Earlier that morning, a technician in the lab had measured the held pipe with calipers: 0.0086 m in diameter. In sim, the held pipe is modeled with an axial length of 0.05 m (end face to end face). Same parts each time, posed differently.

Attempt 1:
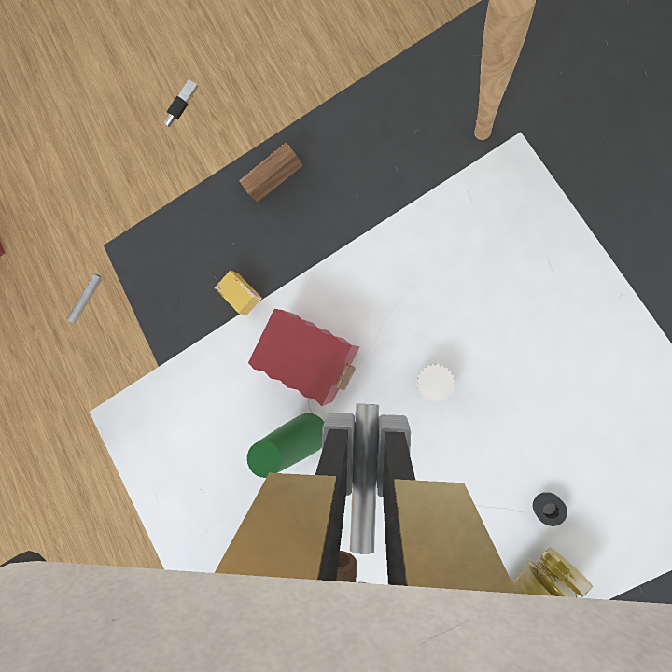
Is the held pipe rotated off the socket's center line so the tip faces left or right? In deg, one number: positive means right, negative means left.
-1
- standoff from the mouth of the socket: 6.9 mm

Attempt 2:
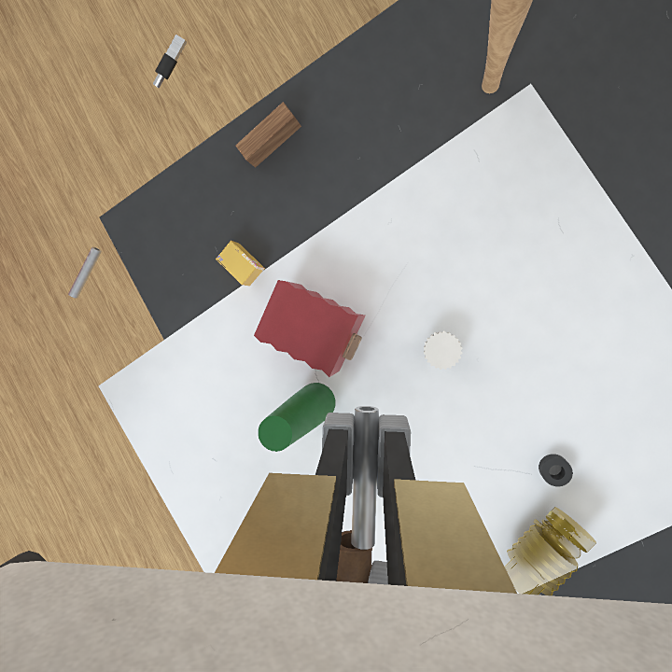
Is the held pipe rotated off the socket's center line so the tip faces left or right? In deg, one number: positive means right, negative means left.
-1
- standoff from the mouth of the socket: 0.3 mm

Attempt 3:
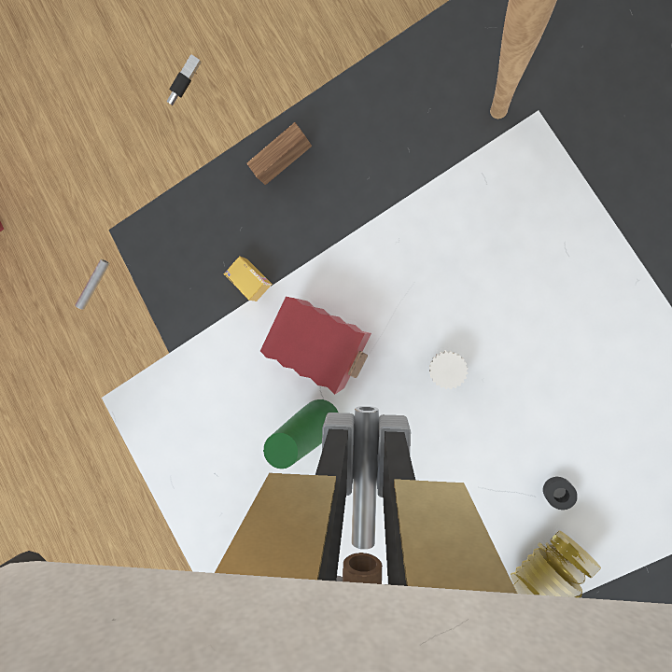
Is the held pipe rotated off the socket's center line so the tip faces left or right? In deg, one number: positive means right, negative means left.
0
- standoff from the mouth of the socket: 7.9 mm

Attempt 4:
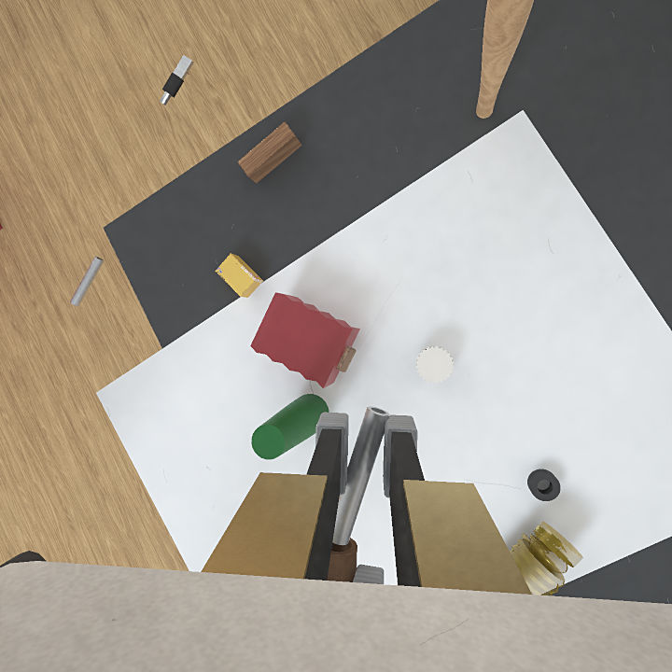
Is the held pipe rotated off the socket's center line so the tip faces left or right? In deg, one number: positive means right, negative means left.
-16
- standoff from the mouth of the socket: 6.4 mm

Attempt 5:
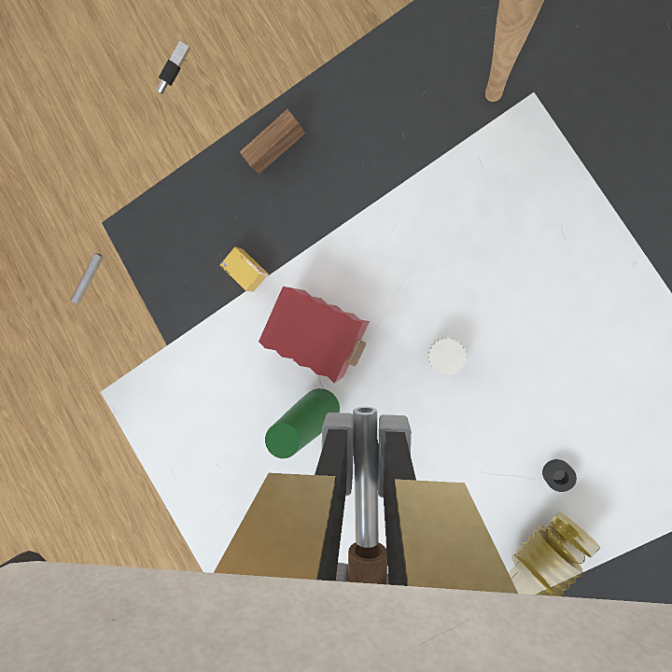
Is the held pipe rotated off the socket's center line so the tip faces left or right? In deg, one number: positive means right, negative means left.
1
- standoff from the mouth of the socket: 4.0 mm

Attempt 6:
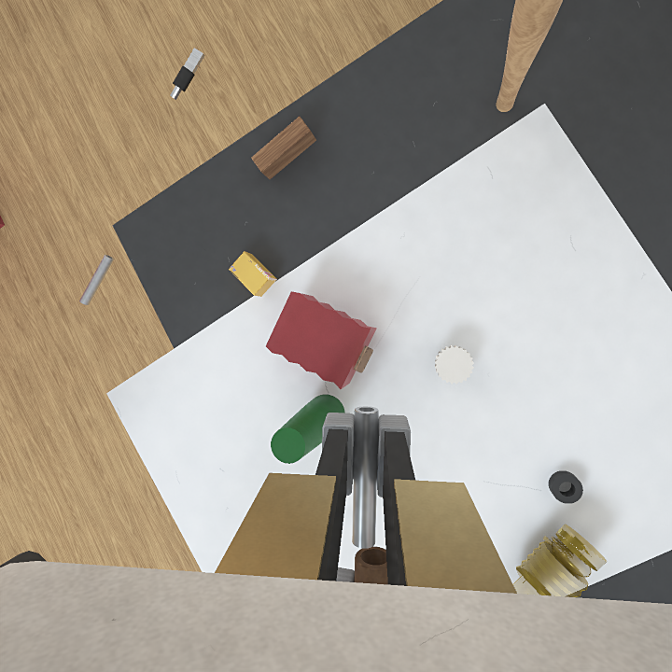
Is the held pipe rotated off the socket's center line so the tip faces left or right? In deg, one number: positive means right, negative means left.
0
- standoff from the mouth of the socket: 5.8 mm

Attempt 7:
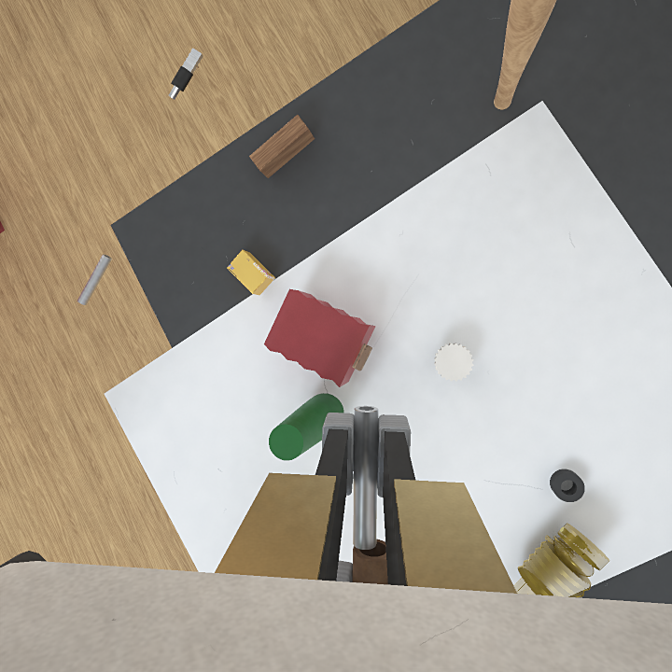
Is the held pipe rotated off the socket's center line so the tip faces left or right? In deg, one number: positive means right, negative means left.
0
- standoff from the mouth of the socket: 1.1 mm

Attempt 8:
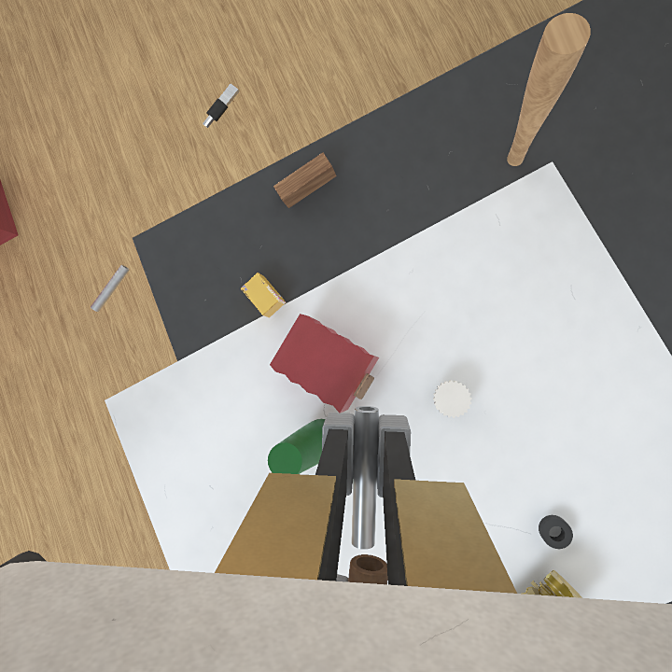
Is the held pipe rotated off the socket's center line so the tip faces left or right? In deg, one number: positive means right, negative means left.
4
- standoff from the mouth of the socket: 8.9 mm
